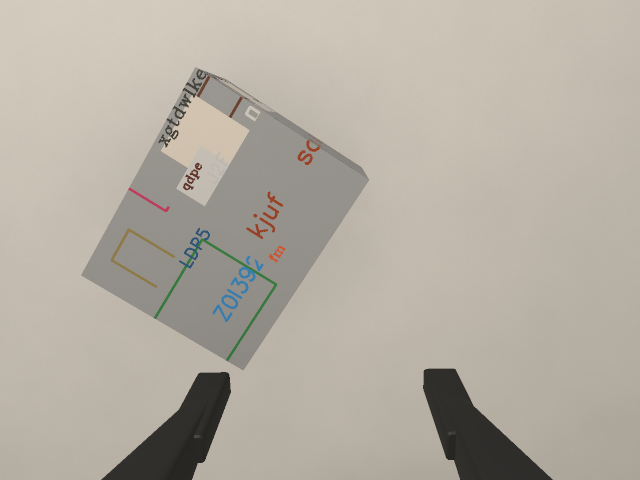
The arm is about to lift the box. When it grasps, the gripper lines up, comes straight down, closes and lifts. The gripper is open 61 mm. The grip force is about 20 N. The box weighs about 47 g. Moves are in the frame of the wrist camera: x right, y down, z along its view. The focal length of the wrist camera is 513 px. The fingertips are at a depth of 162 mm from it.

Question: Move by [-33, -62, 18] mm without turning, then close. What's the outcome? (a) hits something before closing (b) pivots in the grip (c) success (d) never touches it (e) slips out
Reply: a
